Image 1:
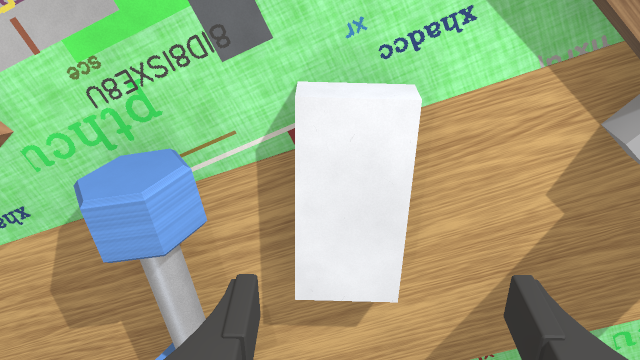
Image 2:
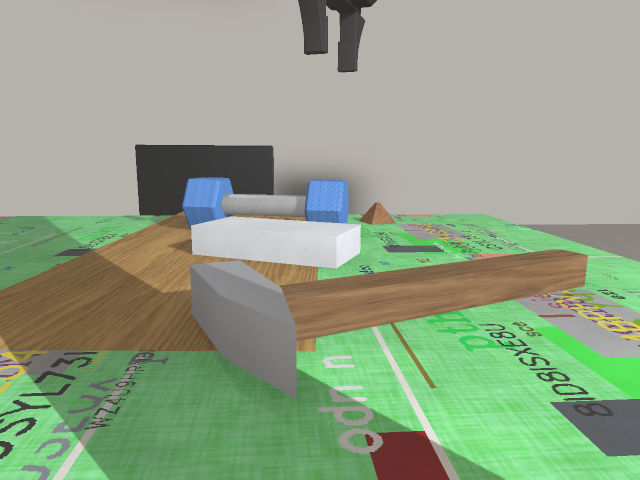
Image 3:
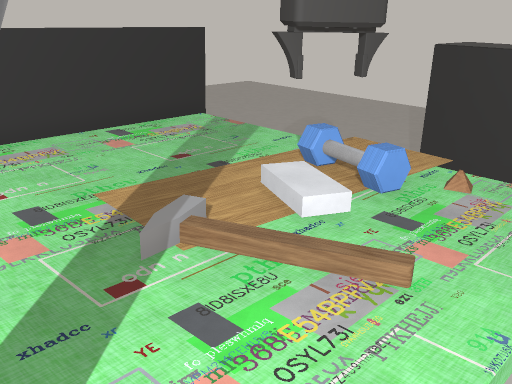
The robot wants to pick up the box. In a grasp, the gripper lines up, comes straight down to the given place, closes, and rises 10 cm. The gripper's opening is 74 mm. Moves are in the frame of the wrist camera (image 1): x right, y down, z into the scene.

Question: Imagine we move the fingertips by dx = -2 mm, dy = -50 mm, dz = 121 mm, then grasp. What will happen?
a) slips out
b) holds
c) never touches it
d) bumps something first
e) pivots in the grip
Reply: c
